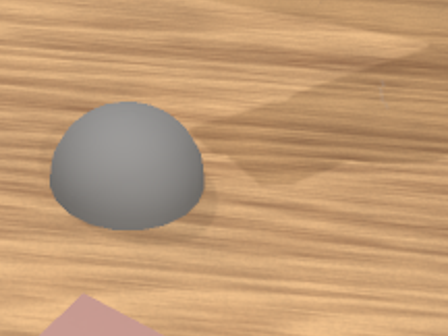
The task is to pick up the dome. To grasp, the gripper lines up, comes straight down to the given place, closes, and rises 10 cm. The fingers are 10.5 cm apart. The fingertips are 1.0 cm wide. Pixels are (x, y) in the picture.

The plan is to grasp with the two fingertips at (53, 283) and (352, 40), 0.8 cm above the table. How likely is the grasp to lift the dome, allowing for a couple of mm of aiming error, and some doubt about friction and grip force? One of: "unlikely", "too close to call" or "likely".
unlikely
